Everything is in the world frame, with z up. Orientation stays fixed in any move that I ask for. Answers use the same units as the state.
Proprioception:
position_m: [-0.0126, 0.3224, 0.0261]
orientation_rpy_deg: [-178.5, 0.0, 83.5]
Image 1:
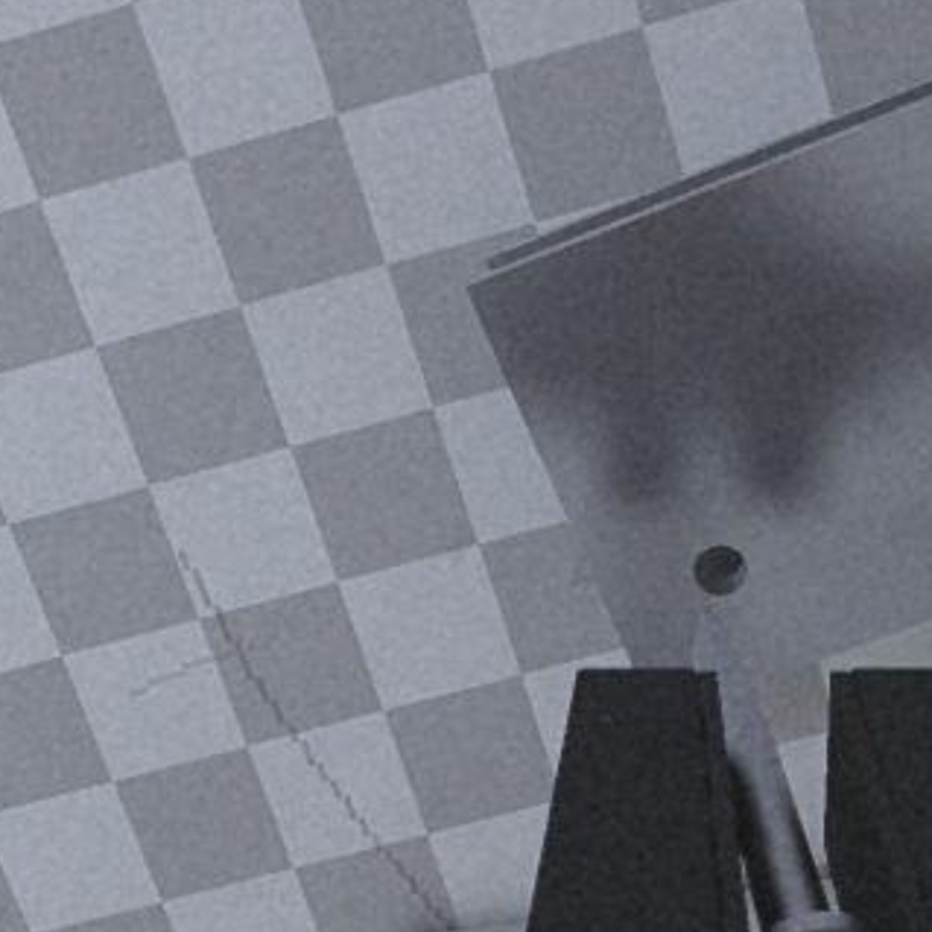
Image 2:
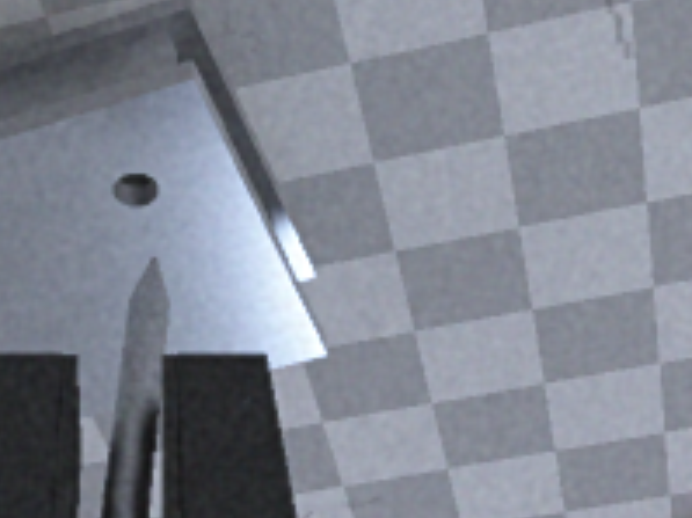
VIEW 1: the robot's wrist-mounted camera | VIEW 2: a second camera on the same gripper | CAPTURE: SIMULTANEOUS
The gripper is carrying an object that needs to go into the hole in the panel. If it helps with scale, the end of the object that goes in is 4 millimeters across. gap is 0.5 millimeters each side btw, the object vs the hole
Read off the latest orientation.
[-178.5, 0.0, 83.5]
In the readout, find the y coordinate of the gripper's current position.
0.3224
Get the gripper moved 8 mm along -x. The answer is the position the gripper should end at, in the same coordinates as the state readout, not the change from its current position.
[-0.0206, 0.3224, 0.0261]
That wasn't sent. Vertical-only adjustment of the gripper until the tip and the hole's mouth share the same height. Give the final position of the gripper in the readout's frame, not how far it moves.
[-0.0126, 0.3224, 0.0169]
